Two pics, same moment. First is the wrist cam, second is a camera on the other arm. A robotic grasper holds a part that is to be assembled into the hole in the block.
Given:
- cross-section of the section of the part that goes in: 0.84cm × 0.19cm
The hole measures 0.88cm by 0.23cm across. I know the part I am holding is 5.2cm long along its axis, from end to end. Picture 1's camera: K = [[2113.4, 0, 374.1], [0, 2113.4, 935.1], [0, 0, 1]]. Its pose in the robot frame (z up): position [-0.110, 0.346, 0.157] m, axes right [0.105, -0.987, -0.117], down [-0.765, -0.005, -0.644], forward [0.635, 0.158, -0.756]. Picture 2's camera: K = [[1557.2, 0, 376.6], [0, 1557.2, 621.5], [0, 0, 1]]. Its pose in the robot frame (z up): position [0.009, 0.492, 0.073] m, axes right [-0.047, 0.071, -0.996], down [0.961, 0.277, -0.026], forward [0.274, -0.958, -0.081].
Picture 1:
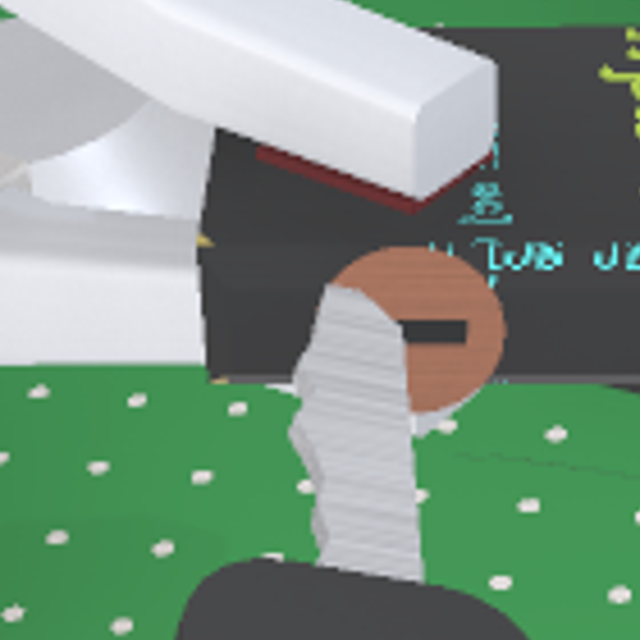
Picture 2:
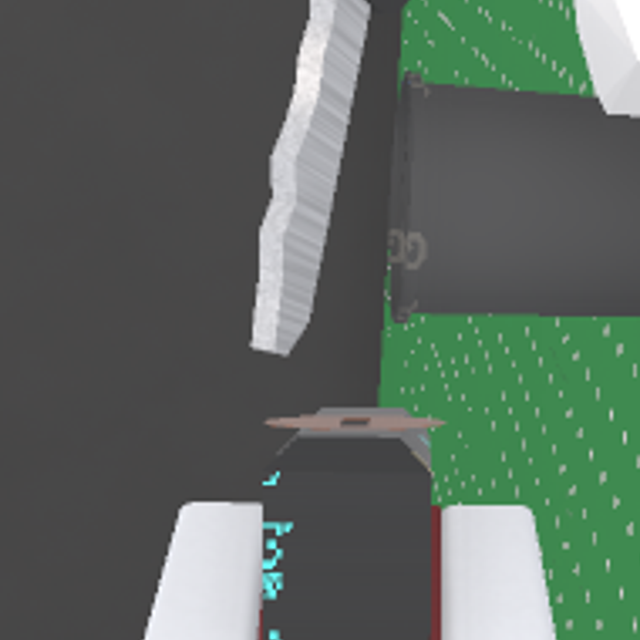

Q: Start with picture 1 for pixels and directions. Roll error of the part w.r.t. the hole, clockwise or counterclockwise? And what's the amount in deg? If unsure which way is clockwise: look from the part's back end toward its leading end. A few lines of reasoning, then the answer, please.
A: Across its leading end, its midline runs from [323, 294] to [357, 301]
Matched to the hole, that would run from [322, 298] to [357, 296]
So it's rolled about 19° clockwise
=> 19 degrees clockwise

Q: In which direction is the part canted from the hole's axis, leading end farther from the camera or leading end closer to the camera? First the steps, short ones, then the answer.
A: Leading end at [340, 297]
30 mm back along its center line: [360, 621]
If it were straight, that would be at [320, 554]
The difference has a component of 70.7 px farther from the camera
At about 12.47 px/mm, that's 70.7 / 12.47 = 5.7 mm
Its back end leans asin(5.7 / 30) = 11° that way, so its leading end points closer to the camera
=> closer

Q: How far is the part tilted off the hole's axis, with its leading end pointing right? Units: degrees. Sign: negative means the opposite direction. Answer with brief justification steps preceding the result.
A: Leading end at [340, 297]
30 mm back along its center line: [360, 621]
If it were straight, that would be at [320, 554]
The difference has a component of 43.2 px right
At about 15.71 px/mm, that's 43.2 / 15.71 = 2.7 mm
Its back end leans asin(2.7 / 30) = 5° that way, so its leading end points left
=> -5

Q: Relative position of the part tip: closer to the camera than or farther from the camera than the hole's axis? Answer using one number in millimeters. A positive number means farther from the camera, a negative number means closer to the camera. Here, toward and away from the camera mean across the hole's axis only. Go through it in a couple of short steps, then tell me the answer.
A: Picture 1: leading end at [340, 297], hole at [409, 332]
Picture 2: leading end at [269, 351], hole at [355, 422]
Let g be the gap along the axis, d the offset away from picture 1's camera, and s the offset to the right in picture 1
s ≈ -5.3 mm
In picture 1 it looks -2.3 mm out along the axis: 0.53 g + 0.85 d + 0.03 s = -2.3
In picture 2 it looks 5.3 mm out along the axis: 1.0 g - 0.01 d + 0.07 s = 5.3
Solving: g = 5.6 mm, d = -6.0 mm
=> -6.0
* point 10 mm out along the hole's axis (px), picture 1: [407, 407]
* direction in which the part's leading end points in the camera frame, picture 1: [-0.05, -0.85, 0.52]
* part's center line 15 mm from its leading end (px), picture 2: [307, 152]
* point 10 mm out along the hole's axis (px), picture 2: [355, 294]
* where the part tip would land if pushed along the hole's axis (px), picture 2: [270, 426]
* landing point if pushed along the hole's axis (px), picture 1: [343, 256]

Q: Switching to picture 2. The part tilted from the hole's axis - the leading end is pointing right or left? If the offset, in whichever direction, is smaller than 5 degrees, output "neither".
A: left

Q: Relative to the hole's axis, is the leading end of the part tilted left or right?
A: left

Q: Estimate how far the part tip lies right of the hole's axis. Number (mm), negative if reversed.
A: -6.7
